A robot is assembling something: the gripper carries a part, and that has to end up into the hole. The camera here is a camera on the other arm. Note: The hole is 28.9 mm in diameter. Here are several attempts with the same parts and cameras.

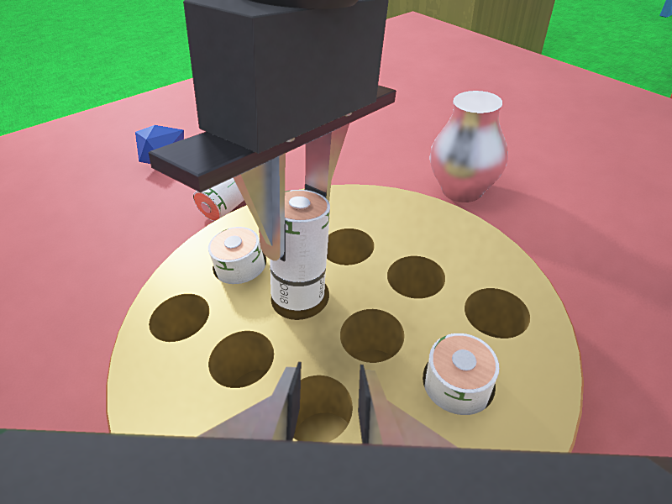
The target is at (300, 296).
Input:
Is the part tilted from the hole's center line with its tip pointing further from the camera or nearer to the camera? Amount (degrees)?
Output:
6° nearer
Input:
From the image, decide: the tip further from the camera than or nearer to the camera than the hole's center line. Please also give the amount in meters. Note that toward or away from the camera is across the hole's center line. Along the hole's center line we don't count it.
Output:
0.001 m further
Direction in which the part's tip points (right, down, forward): [-0.07, 0.79, 0.61]

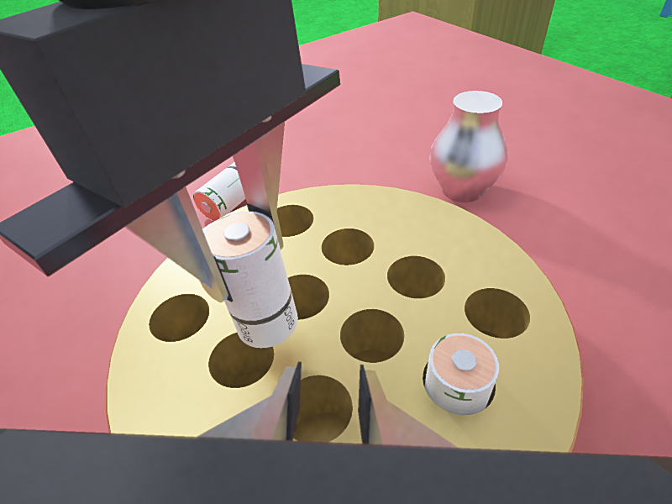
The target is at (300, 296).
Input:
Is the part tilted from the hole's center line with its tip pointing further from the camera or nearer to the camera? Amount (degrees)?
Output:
3° nearer
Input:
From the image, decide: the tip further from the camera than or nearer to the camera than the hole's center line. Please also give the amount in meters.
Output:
0.023 m nearer
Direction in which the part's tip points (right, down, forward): [0.11, 0.73, 0.67]

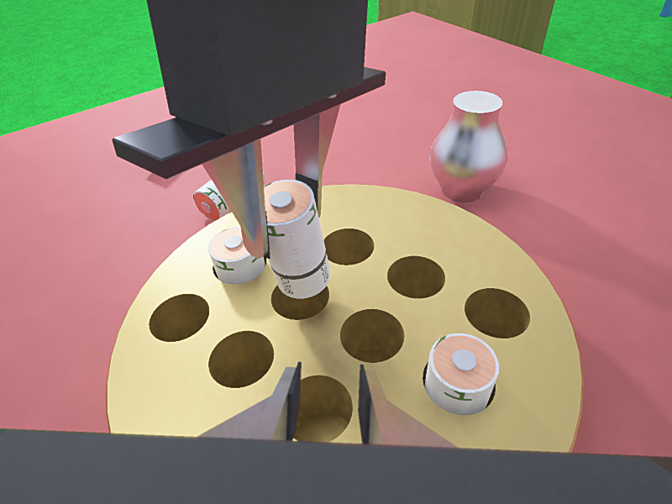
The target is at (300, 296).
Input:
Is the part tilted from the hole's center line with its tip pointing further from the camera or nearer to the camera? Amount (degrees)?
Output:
5° further
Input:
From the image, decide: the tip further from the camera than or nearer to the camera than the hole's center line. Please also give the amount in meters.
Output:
0.003 m further
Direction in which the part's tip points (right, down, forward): [0.12, 0.64, 0.76]

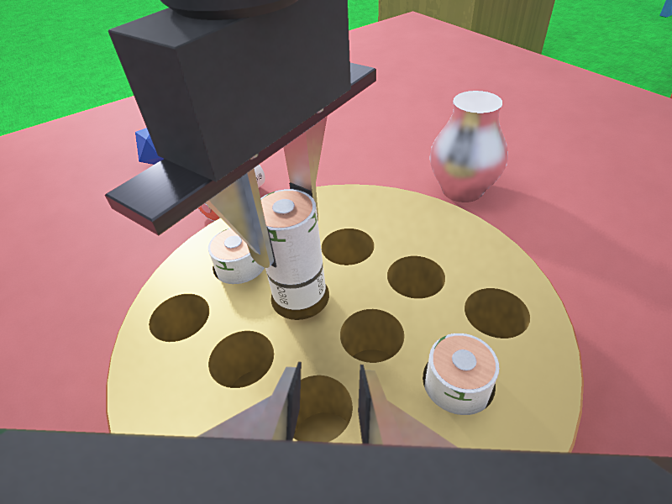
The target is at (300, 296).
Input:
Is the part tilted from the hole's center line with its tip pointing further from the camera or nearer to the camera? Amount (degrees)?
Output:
0°
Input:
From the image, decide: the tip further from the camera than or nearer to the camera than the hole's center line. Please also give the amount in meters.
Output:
0.000 m
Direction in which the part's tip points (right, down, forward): [0.06, 0.71, 0.70]

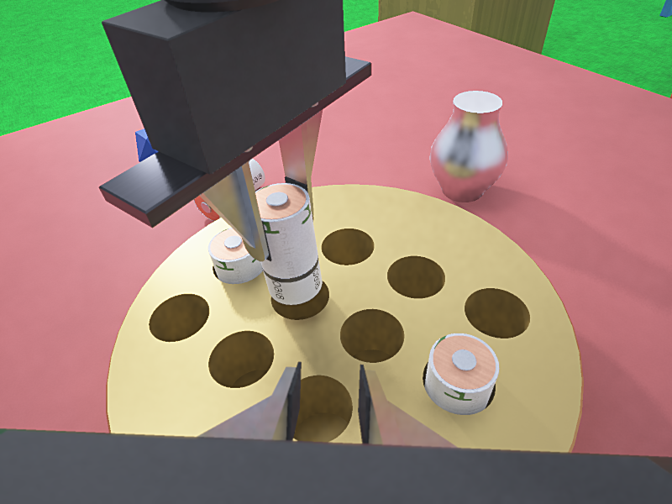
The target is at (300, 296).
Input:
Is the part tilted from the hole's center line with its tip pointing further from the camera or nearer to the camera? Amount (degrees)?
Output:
2° nearer
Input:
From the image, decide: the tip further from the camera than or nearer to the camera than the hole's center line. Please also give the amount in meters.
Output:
0.001 m further
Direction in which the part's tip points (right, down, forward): [0.08, 0.73, 0.68]

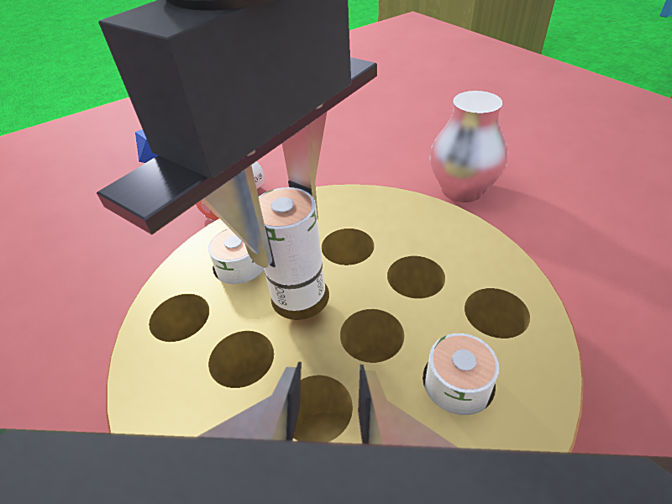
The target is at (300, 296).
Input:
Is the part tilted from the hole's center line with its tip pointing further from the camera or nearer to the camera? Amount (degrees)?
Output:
0°
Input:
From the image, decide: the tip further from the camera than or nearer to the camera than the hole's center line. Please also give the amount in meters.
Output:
0.003 m nearer
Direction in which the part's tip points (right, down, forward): [0.06, 0.71, 0.70]

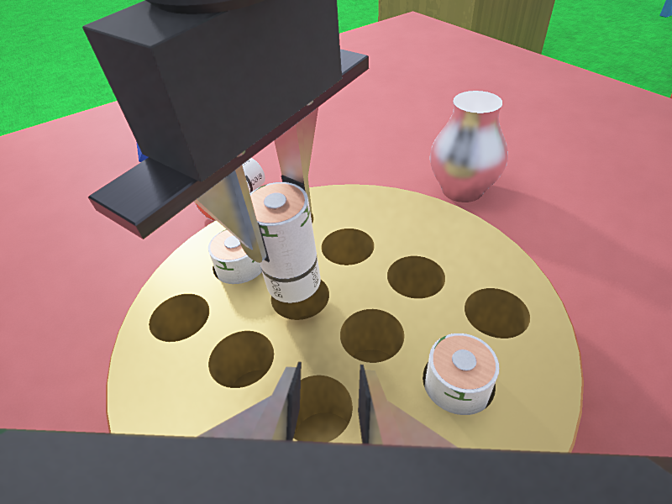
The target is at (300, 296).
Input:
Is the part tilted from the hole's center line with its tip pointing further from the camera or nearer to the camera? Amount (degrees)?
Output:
3° further
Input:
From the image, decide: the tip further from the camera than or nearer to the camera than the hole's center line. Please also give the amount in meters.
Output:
0.002 m further
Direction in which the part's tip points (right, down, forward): [0.07, 0.67, 0.74]
